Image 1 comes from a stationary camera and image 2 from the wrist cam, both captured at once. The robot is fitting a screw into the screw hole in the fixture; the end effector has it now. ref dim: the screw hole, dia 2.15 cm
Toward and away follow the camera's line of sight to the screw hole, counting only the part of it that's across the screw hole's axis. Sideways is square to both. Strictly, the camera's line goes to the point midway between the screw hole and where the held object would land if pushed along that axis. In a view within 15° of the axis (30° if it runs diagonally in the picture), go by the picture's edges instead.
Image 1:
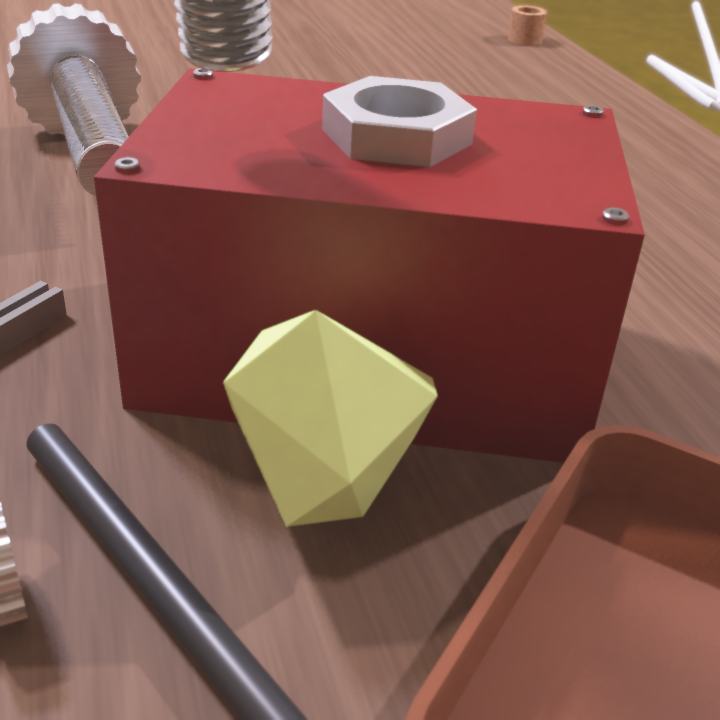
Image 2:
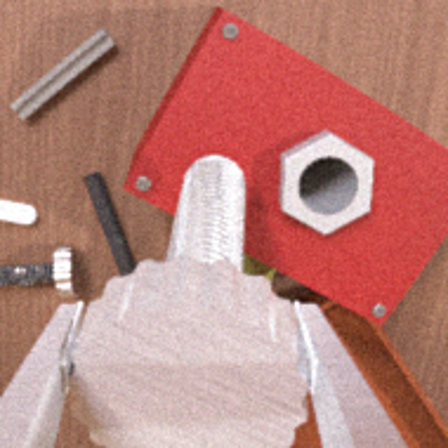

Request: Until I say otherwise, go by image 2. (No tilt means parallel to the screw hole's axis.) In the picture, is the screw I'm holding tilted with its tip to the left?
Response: No
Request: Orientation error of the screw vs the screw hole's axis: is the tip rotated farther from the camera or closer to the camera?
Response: Closer
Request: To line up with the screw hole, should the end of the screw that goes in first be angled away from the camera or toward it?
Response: away
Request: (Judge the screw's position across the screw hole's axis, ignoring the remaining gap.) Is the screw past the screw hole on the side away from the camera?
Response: No
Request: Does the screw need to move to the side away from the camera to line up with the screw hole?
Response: Yes
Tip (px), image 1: x=227, y=51
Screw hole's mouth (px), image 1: x=399, y=100
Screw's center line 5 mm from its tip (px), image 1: x=225, y=29
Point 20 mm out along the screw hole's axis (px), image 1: x=406, y=12
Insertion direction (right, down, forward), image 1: [-0.05, 0.81, 0.58]
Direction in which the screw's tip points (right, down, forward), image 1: [-0.02, 0.71, 0.71]
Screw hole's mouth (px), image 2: x=328, y=186
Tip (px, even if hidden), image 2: x=215, y=183
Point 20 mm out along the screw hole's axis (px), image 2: x=340, y=204
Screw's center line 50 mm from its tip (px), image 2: x=204, y=264
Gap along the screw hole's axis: 12.7 mm
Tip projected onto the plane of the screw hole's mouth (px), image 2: x=213, y=172
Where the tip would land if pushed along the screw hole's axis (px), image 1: x=229, y=108
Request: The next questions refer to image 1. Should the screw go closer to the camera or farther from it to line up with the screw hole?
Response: Farther
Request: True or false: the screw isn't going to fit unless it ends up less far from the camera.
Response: False
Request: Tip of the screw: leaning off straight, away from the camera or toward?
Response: Away
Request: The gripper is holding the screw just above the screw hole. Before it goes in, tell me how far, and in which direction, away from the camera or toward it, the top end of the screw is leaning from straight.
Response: 9 degrees, toward the camera
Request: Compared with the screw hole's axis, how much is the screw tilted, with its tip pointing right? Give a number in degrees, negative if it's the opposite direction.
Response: +2
